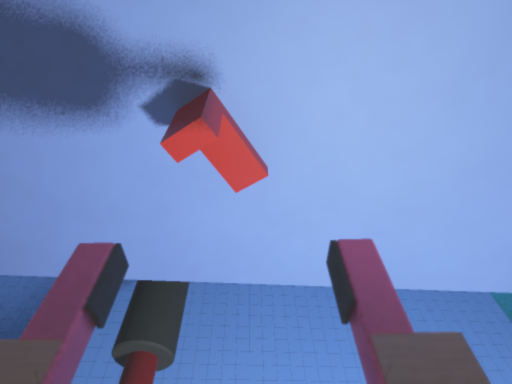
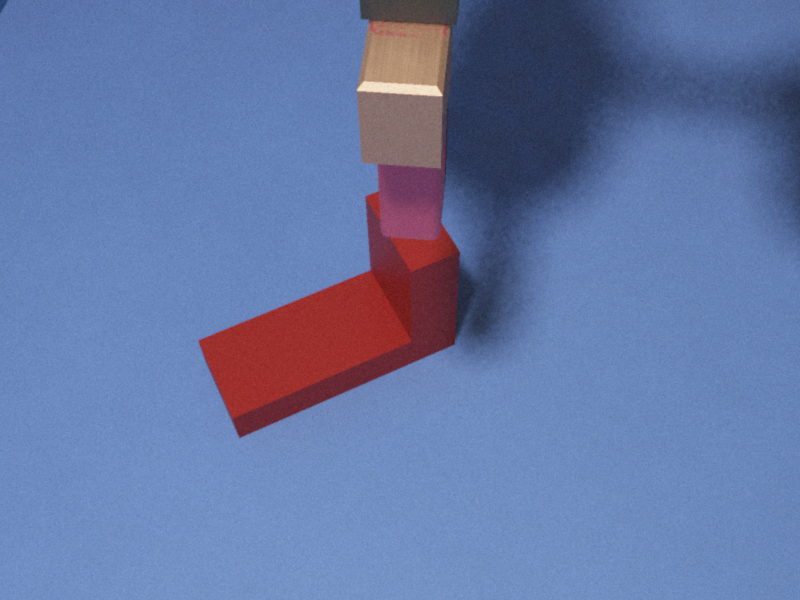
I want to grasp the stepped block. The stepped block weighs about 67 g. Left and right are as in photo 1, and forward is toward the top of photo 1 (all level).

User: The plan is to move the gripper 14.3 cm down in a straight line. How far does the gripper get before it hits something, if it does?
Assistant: About 10.8 cm
